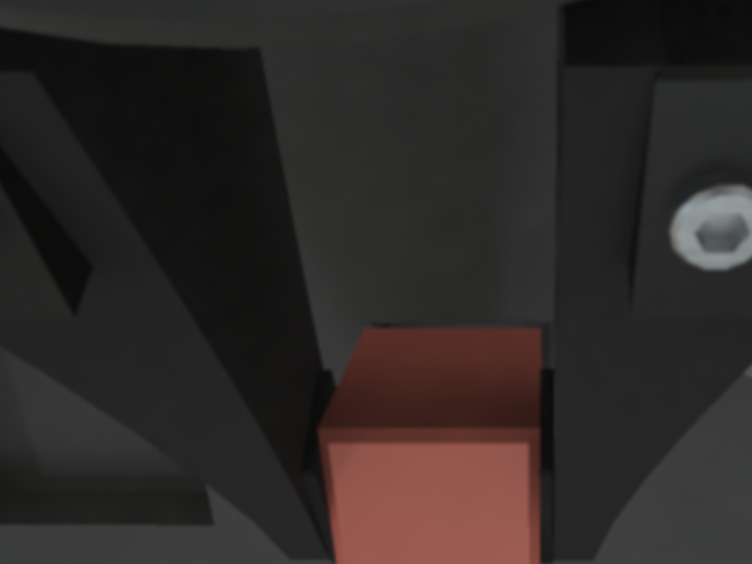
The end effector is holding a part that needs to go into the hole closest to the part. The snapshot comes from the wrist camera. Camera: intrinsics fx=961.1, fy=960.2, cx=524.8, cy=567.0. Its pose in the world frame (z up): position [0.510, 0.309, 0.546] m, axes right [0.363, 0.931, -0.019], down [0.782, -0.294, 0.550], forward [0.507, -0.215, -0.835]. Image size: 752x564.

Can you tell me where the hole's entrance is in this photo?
[467, 405]

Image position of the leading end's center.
[457, 406]

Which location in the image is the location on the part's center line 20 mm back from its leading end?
[445, 471]

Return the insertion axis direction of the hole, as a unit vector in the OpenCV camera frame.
[0.02, -0.55, 0.83]

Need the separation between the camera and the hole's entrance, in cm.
16.1 cm

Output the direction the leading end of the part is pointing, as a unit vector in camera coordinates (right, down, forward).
[0.02, -0.55, 0.84]

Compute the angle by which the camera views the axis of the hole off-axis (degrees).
24°

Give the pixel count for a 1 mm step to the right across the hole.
6.1

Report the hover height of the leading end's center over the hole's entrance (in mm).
19.2 mm

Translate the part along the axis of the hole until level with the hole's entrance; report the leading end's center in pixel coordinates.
[466, 357]

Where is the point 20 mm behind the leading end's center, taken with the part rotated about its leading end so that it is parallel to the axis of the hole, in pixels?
[445, 471]

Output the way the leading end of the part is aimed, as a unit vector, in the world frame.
[0.00, 0.00, -1.00]

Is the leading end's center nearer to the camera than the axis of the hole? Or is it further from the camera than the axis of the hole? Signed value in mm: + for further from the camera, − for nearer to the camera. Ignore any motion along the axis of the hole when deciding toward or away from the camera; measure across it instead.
-8.2

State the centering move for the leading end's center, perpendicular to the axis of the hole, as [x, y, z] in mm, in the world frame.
[7.7, -3.2, 0.0]

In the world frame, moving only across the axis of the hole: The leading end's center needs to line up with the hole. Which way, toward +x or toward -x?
+x

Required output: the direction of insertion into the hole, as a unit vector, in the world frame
[0.00, 0.00, -1.00]

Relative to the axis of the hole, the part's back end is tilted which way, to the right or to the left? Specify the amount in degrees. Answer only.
0°

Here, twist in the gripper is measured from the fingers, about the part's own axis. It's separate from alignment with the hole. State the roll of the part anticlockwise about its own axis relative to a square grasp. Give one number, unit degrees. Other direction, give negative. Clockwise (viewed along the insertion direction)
0

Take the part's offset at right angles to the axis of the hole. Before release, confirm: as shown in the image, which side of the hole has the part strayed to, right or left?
Left

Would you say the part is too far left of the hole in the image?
Yes
